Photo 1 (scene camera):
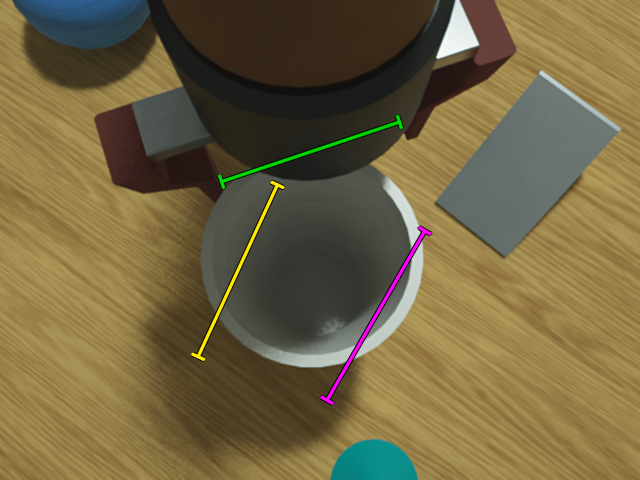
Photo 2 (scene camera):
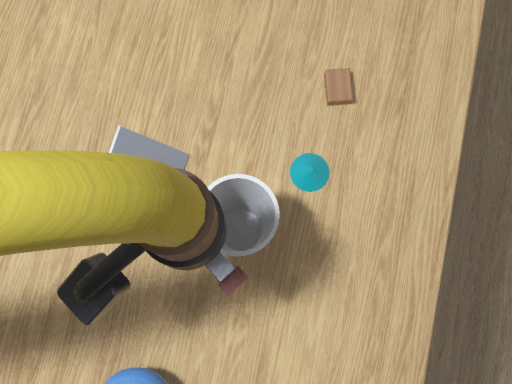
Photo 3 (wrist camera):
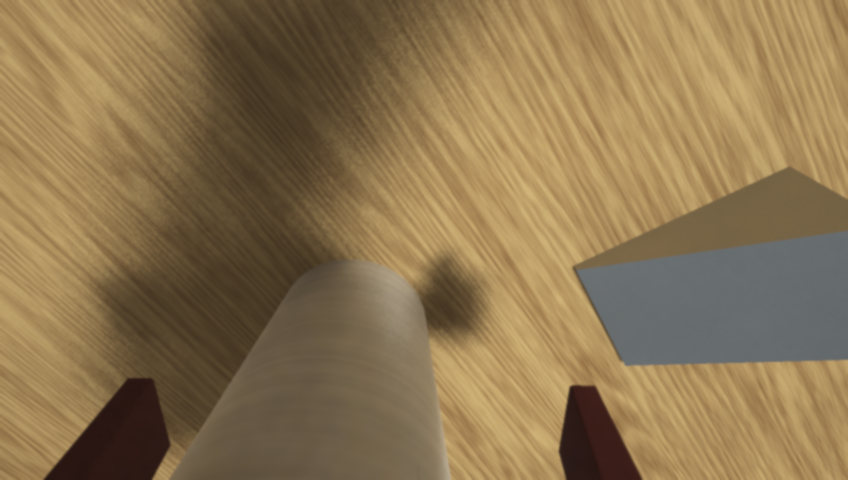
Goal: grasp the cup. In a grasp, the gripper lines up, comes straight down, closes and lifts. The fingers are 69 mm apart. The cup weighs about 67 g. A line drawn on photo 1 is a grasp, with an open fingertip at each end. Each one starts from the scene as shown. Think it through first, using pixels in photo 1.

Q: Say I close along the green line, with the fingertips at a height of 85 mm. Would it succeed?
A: Open fingertips: (221, 181) and (399, 122)
Way in: clear.
The fingers overlap it by 24 mm from their tips.
They only catch its edge, so the first finger pushes it aside.
Answer: No

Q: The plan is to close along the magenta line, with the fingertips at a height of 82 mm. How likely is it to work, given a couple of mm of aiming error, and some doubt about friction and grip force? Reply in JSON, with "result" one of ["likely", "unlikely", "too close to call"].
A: Open fingertips: (327, 400) and (424, 230)
Way in: clear.
The fingers overlap it by 27 mm from their tips.
They meet a corner or a slope.
That's too steep for friction to hold.
Answer: {"result": "unlikely"}
